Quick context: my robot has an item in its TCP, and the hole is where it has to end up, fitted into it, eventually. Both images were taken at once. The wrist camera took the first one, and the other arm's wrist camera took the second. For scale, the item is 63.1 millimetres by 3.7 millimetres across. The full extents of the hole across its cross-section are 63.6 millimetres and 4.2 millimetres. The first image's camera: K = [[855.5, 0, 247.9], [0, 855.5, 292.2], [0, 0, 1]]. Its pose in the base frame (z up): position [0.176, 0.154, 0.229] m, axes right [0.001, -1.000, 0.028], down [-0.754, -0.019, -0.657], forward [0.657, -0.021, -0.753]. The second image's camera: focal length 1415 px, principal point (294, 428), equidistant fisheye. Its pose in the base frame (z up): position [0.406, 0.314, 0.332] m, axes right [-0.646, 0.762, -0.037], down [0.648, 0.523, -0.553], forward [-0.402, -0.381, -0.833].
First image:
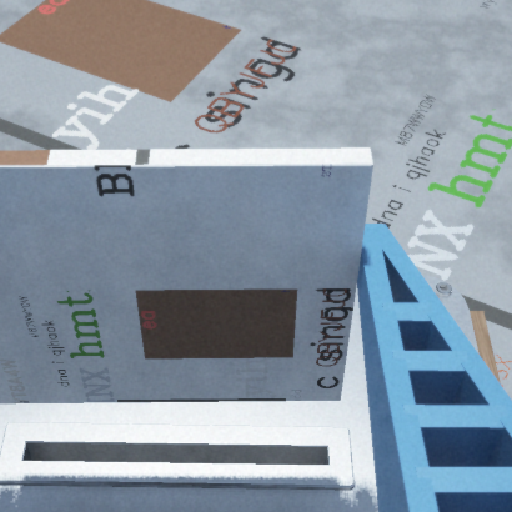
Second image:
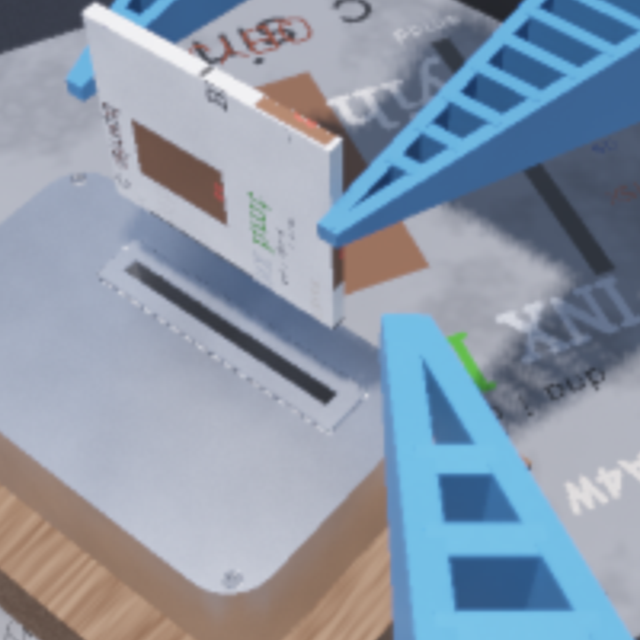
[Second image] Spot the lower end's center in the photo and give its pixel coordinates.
(226, 252)
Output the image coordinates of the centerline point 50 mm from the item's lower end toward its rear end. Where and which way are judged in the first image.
(147, 188)
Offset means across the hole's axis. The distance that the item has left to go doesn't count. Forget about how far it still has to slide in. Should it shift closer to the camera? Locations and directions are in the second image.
Yes
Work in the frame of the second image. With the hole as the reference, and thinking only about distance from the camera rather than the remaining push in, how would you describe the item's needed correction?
Closer to the camera
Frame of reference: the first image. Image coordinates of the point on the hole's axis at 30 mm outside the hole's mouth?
(171, 368)
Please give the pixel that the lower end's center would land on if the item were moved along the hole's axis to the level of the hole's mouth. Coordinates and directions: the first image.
(175, 463)
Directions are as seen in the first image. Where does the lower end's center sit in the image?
(170, 394)
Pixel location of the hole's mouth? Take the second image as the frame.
(226, 328)
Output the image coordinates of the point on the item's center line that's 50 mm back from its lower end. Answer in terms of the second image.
(207, 92)
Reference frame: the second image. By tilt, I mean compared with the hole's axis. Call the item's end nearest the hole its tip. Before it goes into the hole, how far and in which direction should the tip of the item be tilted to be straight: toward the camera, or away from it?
2° toward the camera
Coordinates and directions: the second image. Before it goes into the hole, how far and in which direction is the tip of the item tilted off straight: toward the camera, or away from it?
2° away from the camera
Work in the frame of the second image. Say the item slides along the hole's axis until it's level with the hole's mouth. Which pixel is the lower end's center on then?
(234, 322)
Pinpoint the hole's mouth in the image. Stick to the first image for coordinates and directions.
(176, 453)
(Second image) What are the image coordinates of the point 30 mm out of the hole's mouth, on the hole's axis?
(216, 244)
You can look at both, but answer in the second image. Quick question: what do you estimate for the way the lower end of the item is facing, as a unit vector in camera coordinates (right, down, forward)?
[0.03, 0.52, 0.85]
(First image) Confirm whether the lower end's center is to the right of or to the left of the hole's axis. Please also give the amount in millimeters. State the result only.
left, 1 mm
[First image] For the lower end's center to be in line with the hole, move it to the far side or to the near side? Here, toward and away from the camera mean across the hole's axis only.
far side
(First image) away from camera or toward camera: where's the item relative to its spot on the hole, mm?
toward camera, 2 mm
